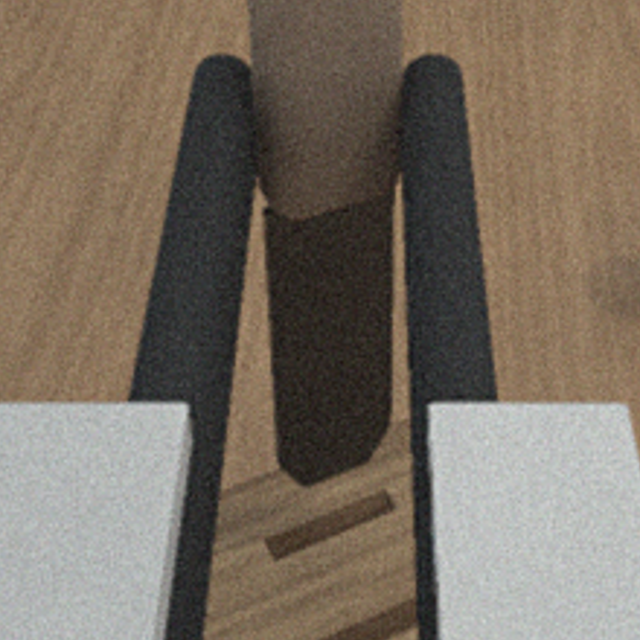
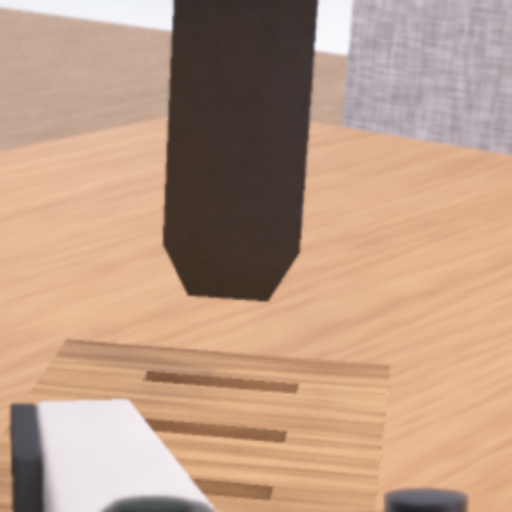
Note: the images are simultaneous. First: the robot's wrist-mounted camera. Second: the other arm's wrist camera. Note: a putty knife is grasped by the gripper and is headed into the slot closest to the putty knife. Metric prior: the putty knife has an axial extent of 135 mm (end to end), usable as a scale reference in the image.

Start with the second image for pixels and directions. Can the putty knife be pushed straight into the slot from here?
Yes. It's lined up and straight, so push it straight in.

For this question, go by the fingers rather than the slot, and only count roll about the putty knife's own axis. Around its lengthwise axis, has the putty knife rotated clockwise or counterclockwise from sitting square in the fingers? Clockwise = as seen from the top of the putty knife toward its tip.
Counterclockwise
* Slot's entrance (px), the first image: (331,524)
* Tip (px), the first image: (335,474)
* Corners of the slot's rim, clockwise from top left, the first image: (263,539), (385,488), (398,509), (274,562)
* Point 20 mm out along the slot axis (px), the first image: (329,447)
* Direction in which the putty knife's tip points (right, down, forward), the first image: [0.00, 0.85, 0.53]
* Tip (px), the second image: (228,298)
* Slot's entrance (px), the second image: (220,382)
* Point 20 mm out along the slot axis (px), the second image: (227,258)
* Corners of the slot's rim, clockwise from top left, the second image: (147,370), (299,383), (296,393), (141,380)
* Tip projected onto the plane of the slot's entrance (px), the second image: (223,384)
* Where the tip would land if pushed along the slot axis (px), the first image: (336,527)

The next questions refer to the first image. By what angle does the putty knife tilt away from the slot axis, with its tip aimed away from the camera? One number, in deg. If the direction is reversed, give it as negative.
0
